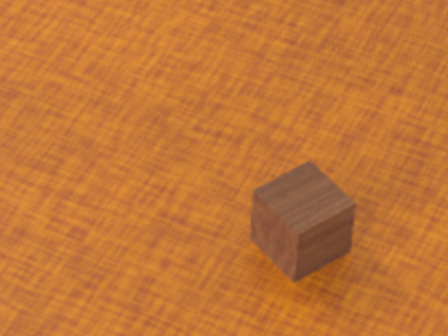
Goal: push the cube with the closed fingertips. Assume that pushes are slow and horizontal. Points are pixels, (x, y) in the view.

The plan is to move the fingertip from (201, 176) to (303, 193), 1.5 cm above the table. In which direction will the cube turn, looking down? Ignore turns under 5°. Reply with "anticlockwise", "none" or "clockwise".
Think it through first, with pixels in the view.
In the view, it goes mostly right.
The center of mass is at (302, 221). Projected to the push's height, it's at (302, 216).
The push's line passes above the center of mass.
Pushing right, above the center of mass, turns it clockwise.
Answer: clockwise
